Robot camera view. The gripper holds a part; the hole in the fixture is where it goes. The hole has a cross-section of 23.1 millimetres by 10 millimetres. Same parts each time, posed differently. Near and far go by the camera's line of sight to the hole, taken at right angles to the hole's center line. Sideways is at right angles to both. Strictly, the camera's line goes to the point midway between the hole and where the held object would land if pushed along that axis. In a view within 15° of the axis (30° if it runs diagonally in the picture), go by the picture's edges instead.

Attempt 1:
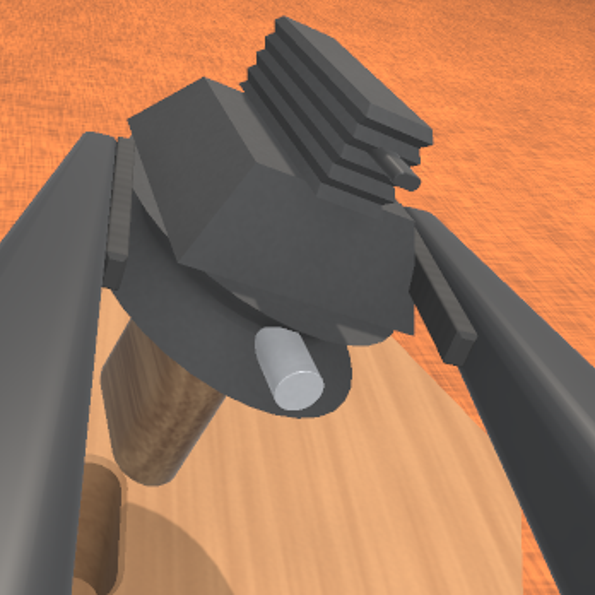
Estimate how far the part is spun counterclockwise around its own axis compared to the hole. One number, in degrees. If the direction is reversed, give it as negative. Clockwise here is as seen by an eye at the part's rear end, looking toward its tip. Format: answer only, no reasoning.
12
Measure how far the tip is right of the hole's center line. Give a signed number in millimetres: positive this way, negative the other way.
4.2
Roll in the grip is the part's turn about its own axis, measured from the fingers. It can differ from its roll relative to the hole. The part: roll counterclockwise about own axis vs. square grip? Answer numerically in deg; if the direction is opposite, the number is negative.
12
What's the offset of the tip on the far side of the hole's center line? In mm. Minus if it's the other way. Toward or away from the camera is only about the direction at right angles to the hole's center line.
5.7
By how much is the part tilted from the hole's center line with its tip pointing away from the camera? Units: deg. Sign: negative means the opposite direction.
-3
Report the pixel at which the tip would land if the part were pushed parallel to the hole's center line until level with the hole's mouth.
(120,495)
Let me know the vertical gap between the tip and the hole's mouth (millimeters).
13.8 mm

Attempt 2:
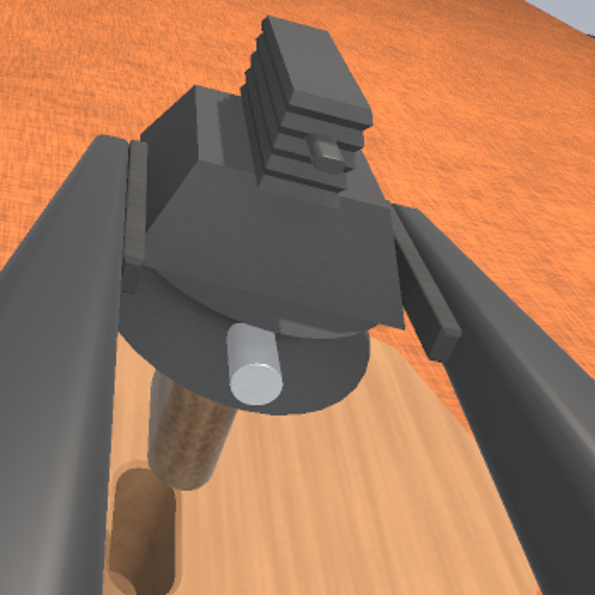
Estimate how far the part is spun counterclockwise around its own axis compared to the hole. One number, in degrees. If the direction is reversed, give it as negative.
0
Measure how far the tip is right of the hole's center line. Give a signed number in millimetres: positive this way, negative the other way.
0.0
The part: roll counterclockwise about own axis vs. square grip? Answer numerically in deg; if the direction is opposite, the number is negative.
-1
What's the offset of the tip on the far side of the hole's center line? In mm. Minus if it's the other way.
0.0
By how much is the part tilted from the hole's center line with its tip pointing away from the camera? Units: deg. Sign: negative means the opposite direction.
0
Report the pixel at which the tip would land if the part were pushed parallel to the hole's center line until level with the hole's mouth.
(145,524)
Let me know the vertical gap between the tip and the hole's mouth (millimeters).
19.4 mm

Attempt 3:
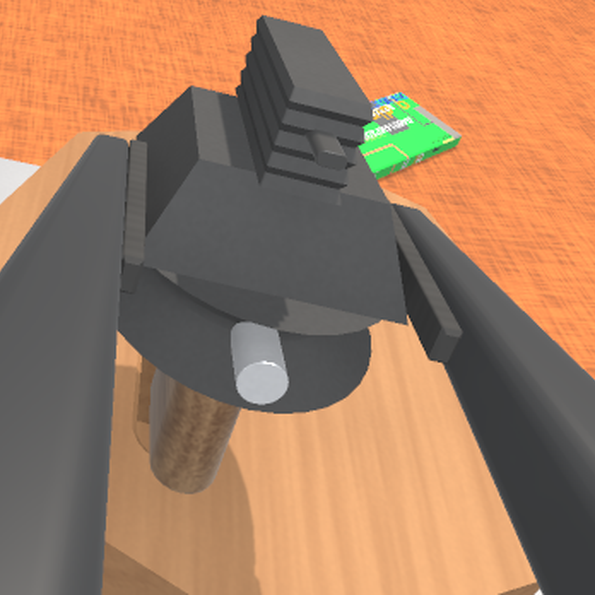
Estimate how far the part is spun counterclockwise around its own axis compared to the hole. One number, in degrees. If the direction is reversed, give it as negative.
0
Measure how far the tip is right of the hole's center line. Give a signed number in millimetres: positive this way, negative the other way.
3.4
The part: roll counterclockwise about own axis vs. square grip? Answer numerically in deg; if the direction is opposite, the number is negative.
0
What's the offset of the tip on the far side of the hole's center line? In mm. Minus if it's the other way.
-9.1
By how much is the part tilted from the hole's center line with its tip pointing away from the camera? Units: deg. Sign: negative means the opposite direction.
-12
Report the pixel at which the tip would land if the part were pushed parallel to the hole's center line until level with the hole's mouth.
(173,446)
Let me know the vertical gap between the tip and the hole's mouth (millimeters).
3.5 mm

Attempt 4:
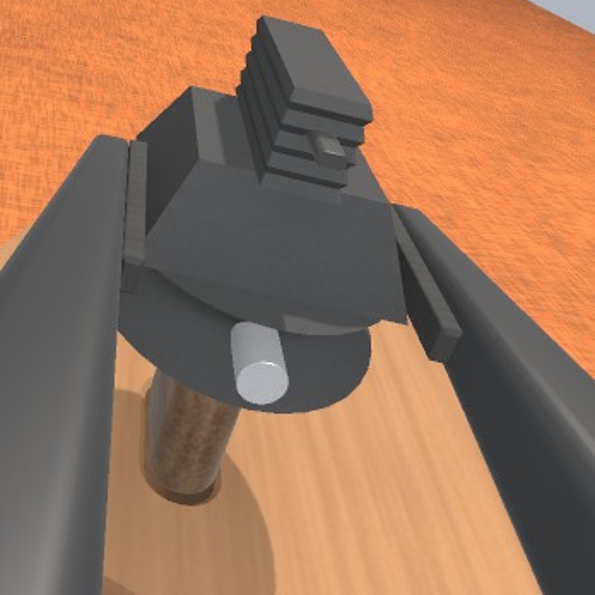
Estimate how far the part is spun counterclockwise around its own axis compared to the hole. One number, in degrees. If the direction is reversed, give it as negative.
0
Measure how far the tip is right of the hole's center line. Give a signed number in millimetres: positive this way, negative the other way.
0.0
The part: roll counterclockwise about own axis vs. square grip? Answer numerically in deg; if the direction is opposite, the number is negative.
0
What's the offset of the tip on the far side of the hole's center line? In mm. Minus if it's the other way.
0.0
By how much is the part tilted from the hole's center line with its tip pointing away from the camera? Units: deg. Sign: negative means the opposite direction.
0
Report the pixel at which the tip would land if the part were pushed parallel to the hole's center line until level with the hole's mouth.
(179,433)
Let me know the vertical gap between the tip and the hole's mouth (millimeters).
0.1 mm

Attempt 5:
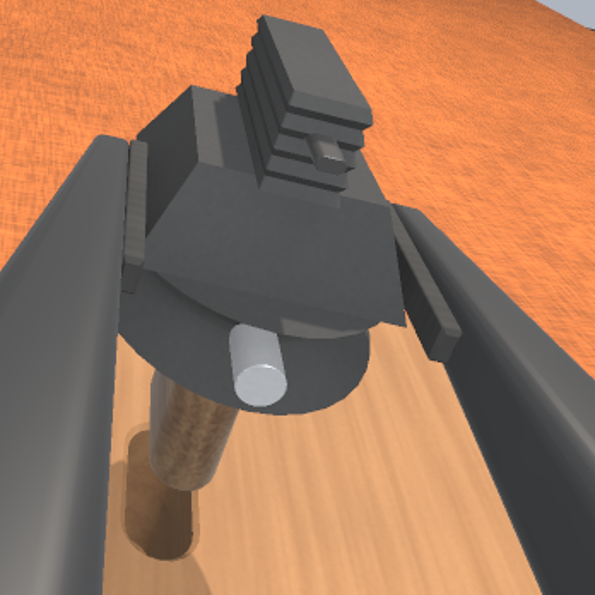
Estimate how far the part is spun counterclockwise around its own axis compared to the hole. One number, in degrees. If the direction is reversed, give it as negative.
0
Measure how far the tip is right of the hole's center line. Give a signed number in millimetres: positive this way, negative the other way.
-0.1
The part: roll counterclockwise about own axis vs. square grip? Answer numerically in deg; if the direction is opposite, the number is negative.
0
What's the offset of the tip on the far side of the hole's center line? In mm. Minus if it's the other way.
0.2
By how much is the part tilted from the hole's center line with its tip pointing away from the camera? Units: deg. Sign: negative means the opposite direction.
0
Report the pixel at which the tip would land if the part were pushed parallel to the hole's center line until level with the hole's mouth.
(160,483)
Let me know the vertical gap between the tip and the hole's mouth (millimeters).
10.8 mm

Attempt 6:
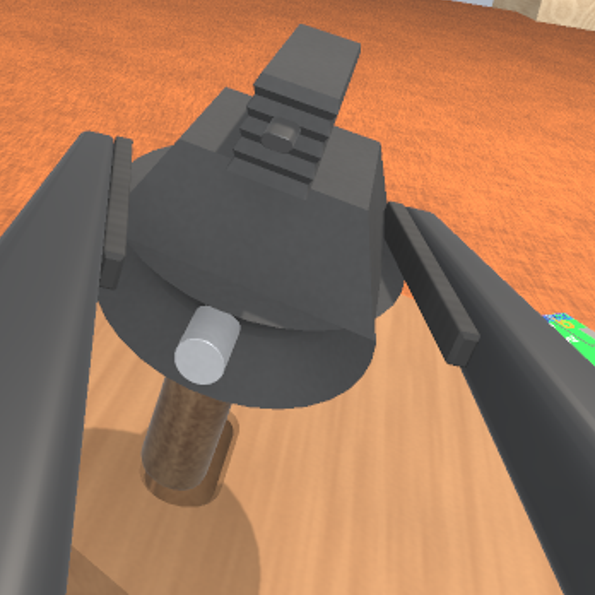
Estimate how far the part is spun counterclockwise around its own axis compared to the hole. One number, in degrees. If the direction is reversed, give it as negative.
-1
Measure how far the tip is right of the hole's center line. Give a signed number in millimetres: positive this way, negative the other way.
-1.3
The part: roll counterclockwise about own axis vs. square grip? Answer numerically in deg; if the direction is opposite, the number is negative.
-19
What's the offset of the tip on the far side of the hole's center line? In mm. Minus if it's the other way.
-2.1
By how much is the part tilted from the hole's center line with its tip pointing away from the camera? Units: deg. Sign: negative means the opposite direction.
5
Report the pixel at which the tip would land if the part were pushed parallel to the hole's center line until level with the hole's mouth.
(181,454)
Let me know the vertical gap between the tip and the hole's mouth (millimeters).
3.4 mm

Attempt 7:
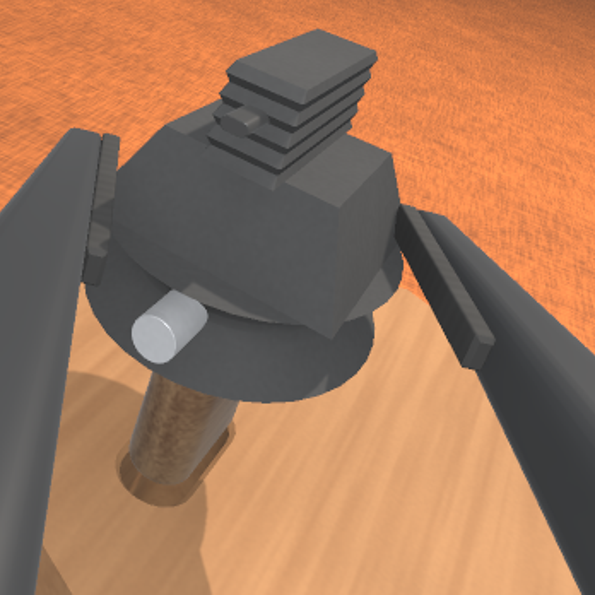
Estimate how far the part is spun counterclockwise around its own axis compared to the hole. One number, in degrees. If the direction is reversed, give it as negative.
0
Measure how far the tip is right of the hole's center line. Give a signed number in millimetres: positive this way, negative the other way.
0.0
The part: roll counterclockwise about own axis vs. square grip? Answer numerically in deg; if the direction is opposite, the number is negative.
-30
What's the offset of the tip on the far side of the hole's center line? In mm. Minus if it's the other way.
-0.2
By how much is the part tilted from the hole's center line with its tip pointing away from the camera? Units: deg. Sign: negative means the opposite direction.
0
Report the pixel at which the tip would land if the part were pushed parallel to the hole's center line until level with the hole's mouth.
(178,445)
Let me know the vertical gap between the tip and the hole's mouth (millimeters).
2.4 mm

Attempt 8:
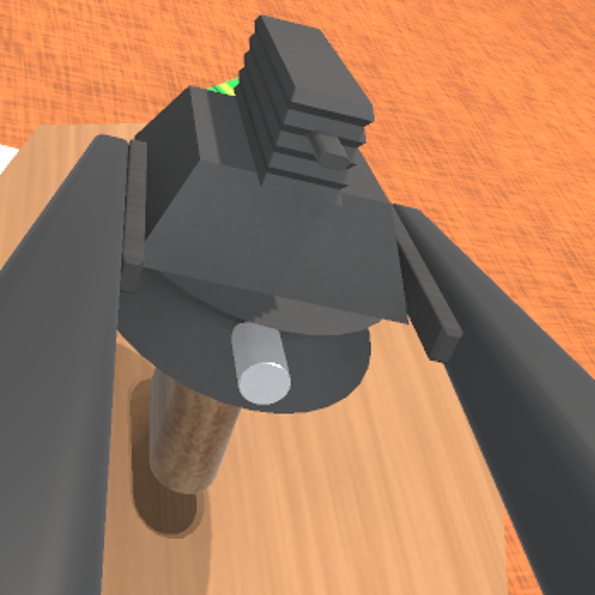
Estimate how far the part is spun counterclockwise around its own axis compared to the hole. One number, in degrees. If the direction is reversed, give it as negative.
-9
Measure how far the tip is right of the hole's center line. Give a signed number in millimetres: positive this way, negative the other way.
-0.1
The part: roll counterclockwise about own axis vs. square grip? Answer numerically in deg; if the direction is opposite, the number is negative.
1
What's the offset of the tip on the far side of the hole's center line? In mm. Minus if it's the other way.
-0.1
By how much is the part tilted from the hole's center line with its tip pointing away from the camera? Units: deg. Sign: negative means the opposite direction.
-9
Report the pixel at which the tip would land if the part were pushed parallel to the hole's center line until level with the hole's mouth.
(164,448)
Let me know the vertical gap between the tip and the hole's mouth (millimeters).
5.2 mm
